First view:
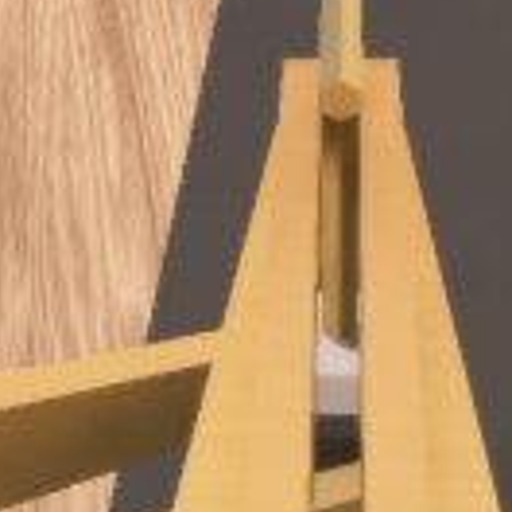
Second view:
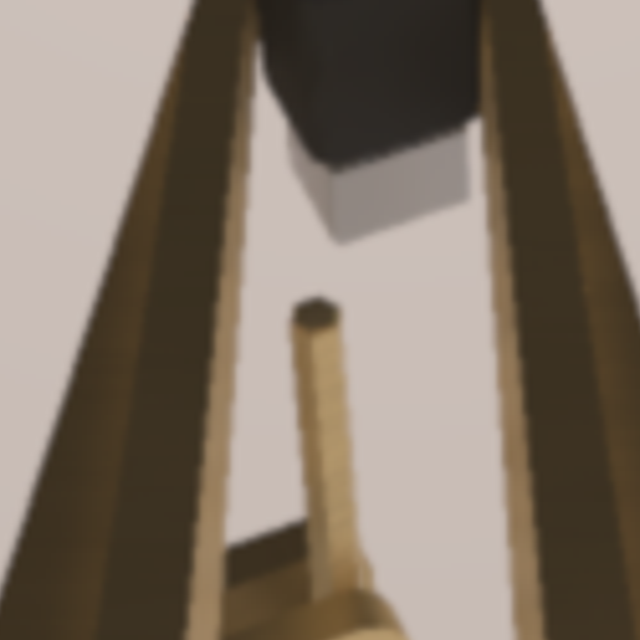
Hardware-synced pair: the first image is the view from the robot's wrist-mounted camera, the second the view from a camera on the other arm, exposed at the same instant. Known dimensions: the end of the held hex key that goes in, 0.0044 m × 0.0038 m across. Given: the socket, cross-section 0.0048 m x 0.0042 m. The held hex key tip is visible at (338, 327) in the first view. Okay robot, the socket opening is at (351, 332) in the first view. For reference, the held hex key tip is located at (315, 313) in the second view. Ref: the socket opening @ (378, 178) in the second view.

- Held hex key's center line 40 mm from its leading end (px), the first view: (341, 37)
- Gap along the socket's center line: 9 mm
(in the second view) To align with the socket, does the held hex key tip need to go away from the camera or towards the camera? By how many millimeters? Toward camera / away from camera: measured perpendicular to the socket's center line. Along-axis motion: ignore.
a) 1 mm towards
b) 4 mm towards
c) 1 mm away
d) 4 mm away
d
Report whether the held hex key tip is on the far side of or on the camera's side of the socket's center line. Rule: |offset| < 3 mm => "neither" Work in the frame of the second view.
Camera's side
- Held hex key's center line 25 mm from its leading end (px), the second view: (336, 567)
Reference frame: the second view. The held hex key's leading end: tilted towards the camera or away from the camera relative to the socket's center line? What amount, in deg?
Away, 1 deg
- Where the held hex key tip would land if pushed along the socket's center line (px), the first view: (337, 382)
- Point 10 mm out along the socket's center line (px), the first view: (353, 270)
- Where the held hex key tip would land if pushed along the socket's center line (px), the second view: (307, 220)
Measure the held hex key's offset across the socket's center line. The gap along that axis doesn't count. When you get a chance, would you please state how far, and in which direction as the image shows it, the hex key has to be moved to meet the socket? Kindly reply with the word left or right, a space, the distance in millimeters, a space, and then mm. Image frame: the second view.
right 6 mm
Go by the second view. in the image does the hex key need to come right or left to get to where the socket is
right
